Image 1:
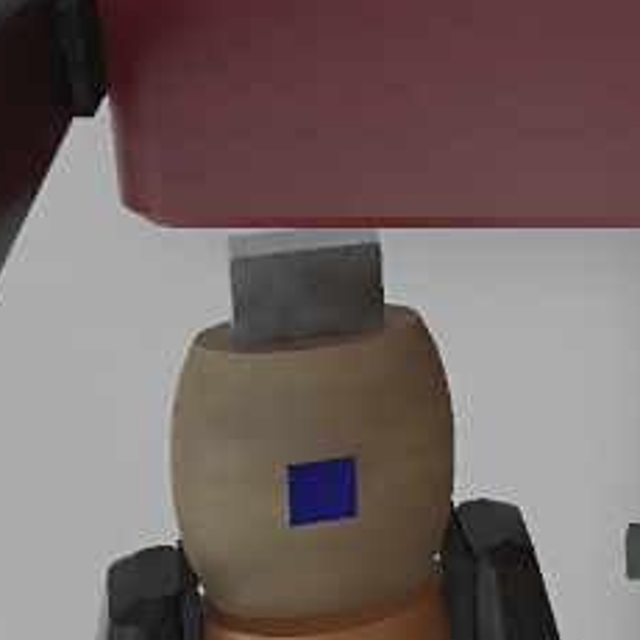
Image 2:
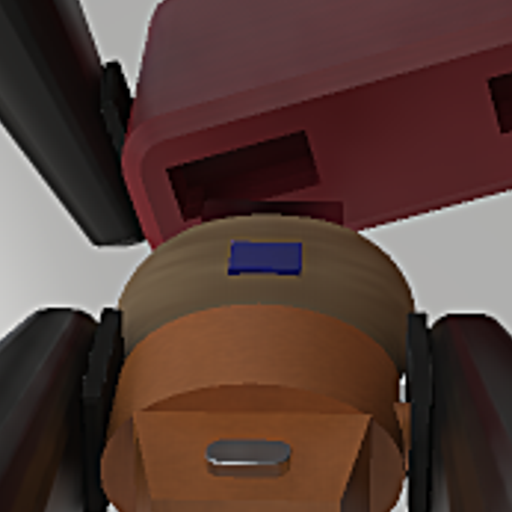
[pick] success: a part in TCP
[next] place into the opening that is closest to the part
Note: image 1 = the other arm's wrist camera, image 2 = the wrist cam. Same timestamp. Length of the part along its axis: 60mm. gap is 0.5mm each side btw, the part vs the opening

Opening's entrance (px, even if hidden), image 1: (266, 198)
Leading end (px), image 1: (303, 238)
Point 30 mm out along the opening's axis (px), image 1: (291, 505)
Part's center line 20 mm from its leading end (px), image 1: (314, 442)
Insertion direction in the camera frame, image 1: [0.00, -0.94, -0.34]
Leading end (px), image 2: (274, 223)
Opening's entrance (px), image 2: (243, 176)
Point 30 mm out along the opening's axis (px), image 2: (234, 310)
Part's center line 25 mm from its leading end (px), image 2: (264, 335)
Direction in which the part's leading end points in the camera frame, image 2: [0.01, -0.44, 0.90]
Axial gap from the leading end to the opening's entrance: 5.4 mm
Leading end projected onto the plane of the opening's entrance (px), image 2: (275, 201)
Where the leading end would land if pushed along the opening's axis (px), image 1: (298, 182)
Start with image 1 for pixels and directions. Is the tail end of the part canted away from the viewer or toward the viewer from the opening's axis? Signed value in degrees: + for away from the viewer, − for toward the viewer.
-1
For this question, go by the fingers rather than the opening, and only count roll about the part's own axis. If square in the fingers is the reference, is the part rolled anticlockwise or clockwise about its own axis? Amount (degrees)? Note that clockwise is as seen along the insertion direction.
0°
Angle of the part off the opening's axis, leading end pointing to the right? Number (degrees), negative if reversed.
1
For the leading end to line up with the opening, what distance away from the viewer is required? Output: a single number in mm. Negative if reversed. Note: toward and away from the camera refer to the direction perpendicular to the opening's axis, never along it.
-2.7
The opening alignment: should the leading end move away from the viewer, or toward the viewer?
Toward
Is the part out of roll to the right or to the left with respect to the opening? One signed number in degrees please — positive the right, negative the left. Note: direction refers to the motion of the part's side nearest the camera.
17
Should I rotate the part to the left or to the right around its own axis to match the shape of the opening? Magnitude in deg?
17° left
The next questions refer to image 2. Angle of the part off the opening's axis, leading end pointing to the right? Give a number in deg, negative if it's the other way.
1
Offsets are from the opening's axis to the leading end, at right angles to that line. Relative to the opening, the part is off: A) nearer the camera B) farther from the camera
B
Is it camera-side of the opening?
No.
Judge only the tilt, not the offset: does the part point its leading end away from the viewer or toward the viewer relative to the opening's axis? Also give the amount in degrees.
1° away
